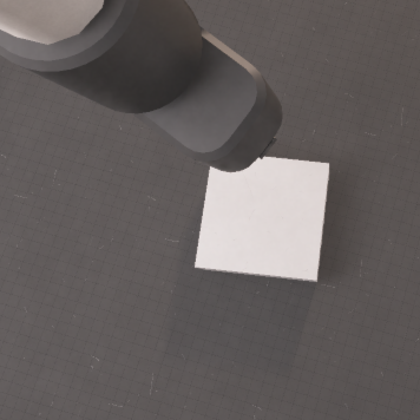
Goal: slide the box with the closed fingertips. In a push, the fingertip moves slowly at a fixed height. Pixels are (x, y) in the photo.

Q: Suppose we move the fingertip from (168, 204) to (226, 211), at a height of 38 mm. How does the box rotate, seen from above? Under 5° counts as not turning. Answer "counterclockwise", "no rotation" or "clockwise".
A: no rotation
